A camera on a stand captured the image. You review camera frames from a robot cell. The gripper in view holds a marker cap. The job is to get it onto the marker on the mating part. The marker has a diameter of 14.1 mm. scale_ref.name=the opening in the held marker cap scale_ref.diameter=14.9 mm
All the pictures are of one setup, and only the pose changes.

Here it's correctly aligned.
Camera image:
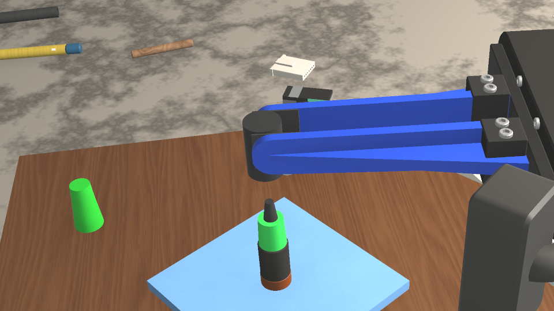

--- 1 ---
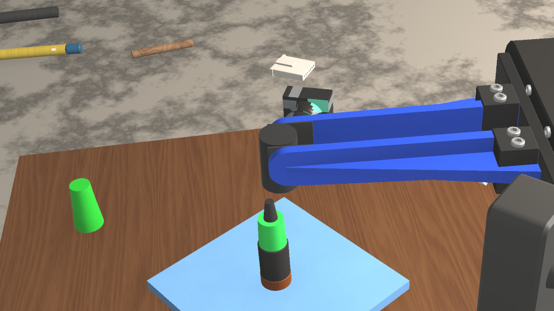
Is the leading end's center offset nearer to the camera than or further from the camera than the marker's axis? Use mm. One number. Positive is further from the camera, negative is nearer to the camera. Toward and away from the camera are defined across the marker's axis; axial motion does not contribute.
1.8

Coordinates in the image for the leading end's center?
(280, 182)

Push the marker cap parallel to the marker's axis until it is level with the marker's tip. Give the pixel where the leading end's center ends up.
(281, 197)

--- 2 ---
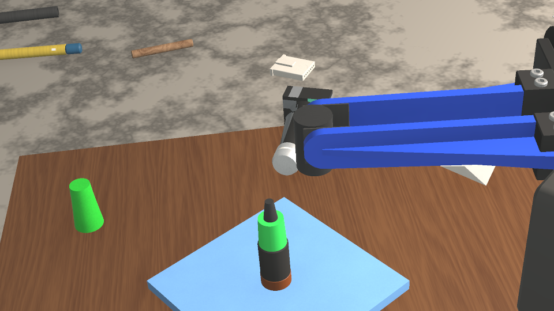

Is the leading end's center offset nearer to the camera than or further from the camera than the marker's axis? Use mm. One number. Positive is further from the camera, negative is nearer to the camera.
0.2

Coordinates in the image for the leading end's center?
(315, 165)

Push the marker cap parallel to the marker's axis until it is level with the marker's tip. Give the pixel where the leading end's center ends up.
(316, 197)

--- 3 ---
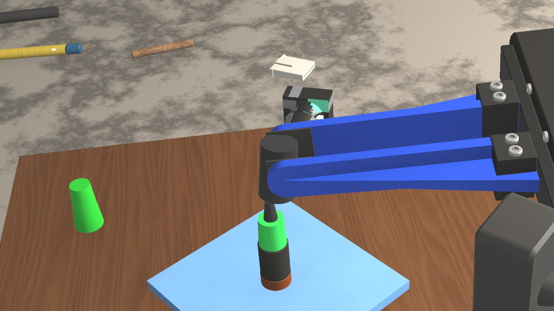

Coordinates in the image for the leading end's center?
(276, 194)

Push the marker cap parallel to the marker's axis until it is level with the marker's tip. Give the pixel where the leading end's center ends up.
(277, 200)

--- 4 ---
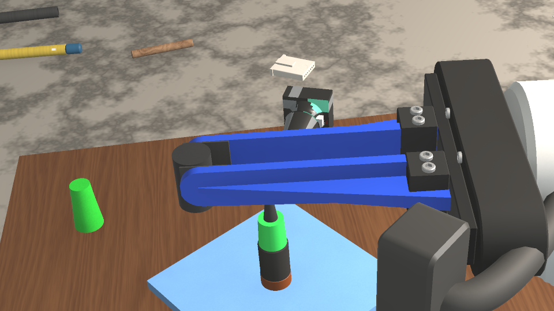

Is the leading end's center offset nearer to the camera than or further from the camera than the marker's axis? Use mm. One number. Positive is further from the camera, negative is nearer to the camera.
-2.4

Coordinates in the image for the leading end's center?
(197, 201)

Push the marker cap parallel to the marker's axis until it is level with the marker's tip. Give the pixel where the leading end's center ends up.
(199, 213)

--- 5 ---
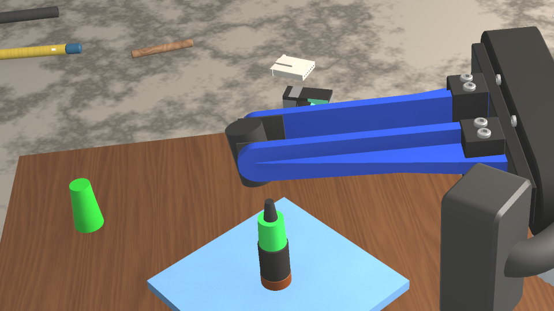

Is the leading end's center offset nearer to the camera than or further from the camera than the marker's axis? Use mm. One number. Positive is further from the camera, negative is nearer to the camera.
4.0

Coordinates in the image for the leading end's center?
(259, 177)

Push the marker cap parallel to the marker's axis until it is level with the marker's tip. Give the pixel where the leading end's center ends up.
(261, 196)
